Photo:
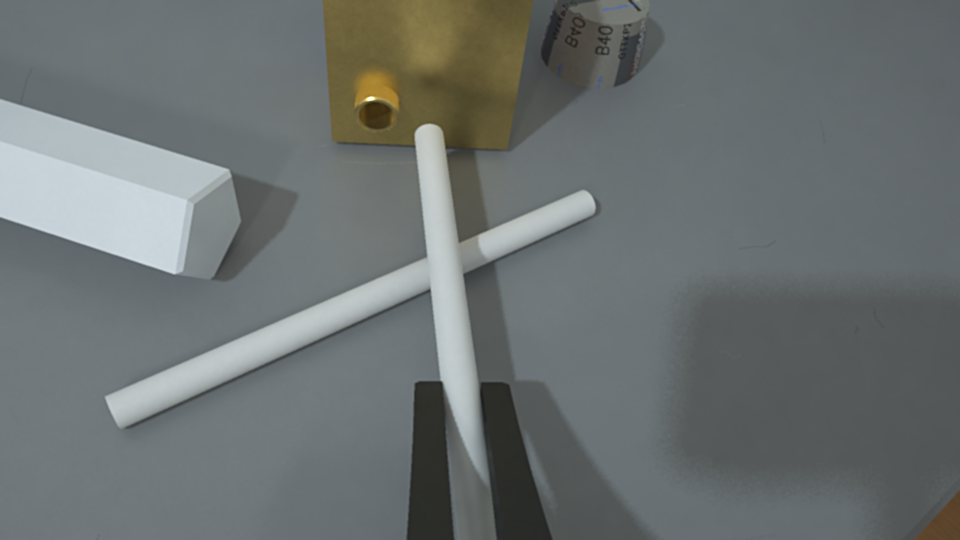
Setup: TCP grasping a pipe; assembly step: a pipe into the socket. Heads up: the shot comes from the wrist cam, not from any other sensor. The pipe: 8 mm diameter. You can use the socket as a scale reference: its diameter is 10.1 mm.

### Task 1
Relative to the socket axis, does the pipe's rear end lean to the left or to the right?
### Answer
Right
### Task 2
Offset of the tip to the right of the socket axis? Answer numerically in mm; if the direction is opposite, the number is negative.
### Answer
15.0
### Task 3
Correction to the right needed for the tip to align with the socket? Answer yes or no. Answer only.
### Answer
No
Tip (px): (428, 135)
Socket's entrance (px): (376, 115)
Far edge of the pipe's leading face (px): (428, 145)
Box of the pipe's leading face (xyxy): [414, 124, 442, 145]
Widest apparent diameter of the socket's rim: 35 px
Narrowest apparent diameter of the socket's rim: 27 px
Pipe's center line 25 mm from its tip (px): (436, 198)
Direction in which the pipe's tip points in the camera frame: [-0.12, -0.78, 0.61]
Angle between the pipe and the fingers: 23°
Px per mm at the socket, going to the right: 3.5
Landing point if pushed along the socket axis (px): (428, 119)
